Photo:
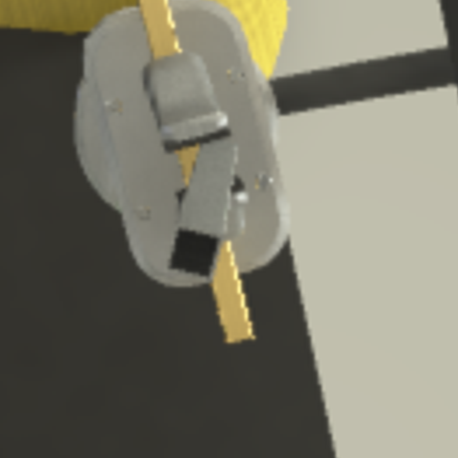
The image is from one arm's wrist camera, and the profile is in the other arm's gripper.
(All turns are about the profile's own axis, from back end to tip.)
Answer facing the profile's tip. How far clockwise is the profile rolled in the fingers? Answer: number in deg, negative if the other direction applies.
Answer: 28
